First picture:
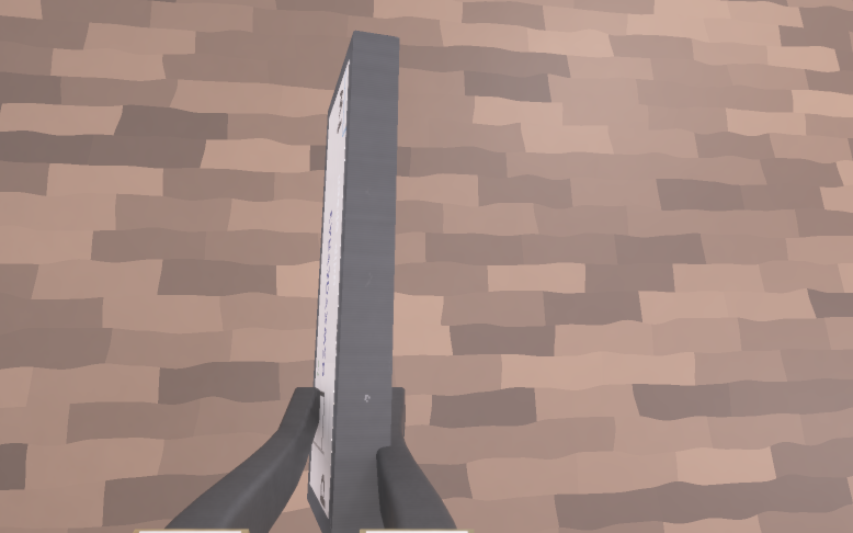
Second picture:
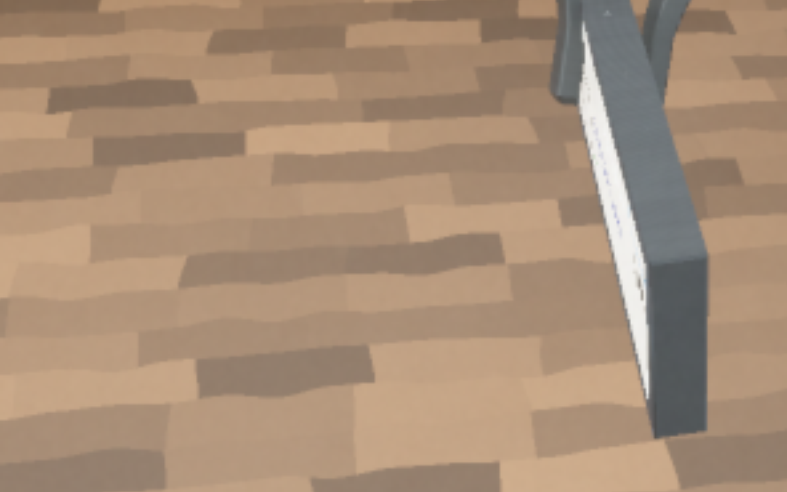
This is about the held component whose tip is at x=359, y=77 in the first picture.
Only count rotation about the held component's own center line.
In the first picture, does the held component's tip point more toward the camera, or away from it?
away
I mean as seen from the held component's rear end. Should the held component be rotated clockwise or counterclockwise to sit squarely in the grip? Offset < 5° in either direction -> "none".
counterclockwise
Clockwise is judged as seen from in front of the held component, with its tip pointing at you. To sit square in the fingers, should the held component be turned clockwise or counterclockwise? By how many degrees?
clockwise, 17°
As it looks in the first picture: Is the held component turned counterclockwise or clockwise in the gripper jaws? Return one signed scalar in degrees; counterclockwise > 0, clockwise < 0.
-17
